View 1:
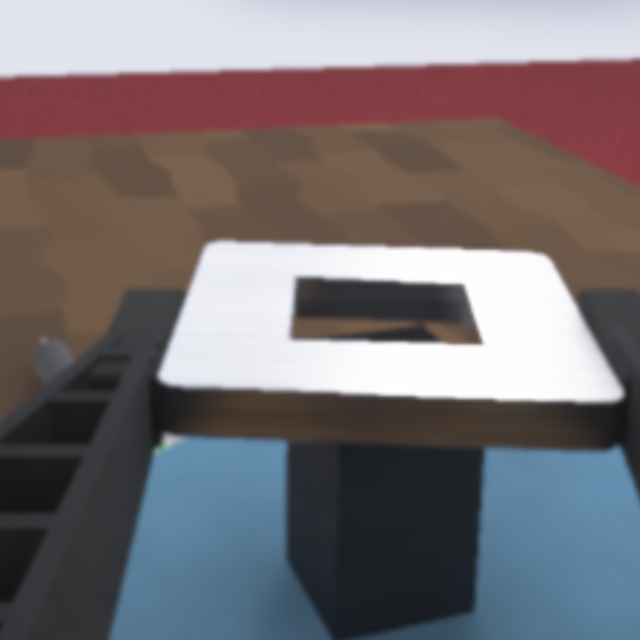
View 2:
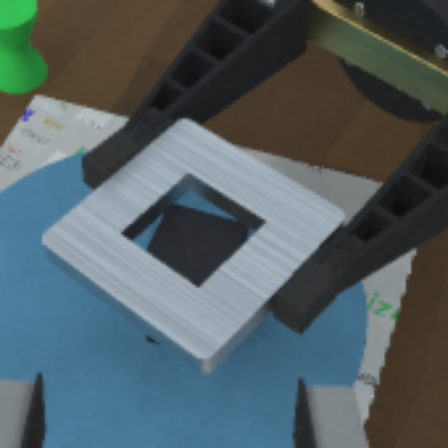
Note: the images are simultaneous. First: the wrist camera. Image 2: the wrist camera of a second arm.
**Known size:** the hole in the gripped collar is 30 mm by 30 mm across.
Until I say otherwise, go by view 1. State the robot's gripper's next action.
Twist the gripped collar 21° counterclockwise, as seen from its upper end. Then push it straight on.

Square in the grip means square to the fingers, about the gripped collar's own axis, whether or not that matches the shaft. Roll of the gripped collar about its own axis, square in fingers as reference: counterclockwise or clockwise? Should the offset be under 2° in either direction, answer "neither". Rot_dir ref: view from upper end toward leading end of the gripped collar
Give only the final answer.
neither
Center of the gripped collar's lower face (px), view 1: (381, 354)
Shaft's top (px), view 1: (384, 361)
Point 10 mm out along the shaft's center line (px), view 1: (386, 304)
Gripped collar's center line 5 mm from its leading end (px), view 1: (382, 325)
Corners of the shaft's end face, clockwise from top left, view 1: (287, 341), (422, 324), (489, 382), (339, 404)
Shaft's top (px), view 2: (194, 244)
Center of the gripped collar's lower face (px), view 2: (194, 244)
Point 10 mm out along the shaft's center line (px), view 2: (193, 223)
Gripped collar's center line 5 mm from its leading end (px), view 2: (193, 233)
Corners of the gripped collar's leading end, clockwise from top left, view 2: (41, 255), (184, 133), (347, 230), (206, 378)
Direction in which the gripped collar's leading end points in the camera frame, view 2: [0.05, 0.71, 0.70]
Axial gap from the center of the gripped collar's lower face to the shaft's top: 1.0 mm
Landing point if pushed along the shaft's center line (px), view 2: (194, 246)
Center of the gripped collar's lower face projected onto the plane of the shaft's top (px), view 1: (381, 359)

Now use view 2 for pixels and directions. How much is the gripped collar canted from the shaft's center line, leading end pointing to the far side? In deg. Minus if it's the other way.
0
